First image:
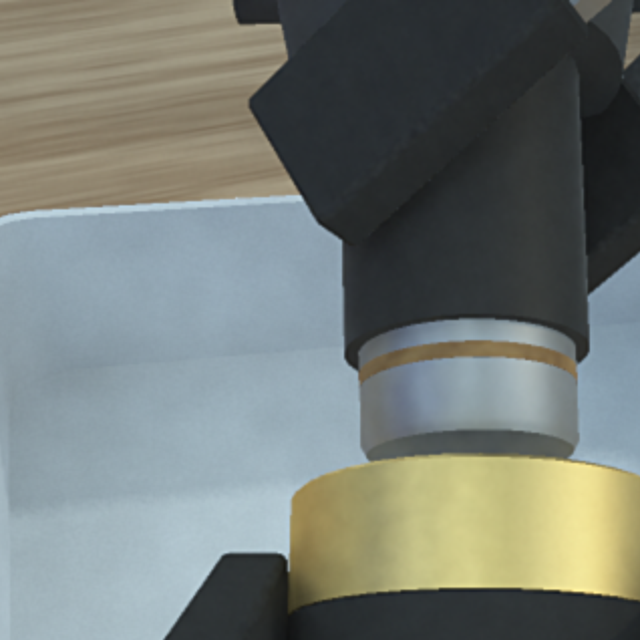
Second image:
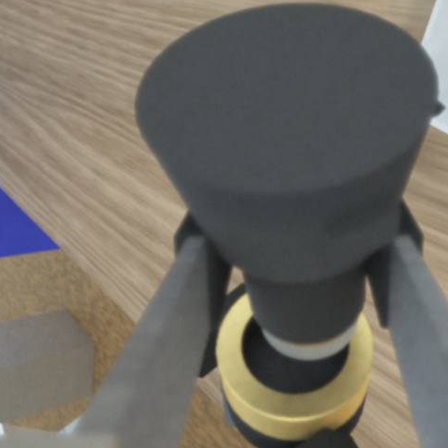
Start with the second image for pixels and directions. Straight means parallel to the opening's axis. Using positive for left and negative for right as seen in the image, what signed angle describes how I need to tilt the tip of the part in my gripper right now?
4°
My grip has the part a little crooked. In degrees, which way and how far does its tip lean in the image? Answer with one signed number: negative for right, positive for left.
-4°
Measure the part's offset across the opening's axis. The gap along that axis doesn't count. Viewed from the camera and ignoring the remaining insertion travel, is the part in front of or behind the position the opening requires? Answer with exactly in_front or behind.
behind
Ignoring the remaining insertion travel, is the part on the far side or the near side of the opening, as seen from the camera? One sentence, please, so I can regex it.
It is on the far side.
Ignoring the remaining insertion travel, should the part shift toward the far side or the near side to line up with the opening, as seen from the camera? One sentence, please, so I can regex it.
It should shift toward the near side.
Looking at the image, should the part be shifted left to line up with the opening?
Yes
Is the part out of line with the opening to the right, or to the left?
right
